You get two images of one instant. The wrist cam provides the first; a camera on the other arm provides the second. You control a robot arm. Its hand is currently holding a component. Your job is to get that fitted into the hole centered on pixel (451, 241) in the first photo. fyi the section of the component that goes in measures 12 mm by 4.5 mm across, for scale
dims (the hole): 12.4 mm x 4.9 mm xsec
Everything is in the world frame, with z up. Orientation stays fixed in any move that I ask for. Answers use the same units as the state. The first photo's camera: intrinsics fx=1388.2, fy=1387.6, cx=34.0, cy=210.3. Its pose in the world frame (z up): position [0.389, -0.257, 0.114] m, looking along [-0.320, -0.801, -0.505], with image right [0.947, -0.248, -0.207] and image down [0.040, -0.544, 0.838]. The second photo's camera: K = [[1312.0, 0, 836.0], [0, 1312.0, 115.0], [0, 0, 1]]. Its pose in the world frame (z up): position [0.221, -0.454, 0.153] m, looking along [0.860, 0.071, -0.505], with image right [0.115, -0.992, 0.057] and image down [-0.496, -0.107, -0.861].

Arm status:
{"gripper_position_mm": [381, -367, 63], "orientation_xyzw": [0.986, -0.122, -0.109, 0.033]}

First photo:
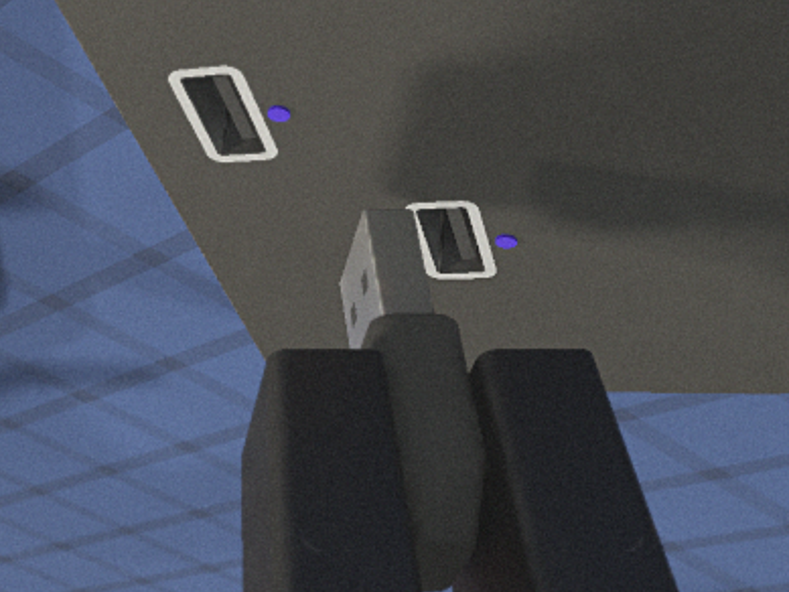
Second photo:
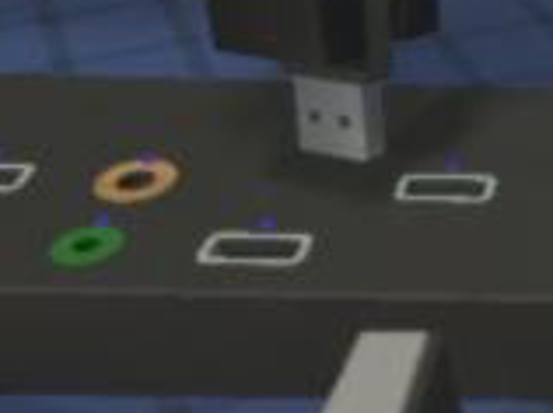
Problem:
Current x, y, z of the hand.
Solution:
[381, -367, 63]
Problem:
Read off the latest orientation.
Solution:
[0.986, -0.122, -0.109, 0.033]
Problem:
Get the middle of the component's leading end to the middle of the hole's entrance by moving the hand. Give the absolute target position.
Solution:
[387, -380, 54]
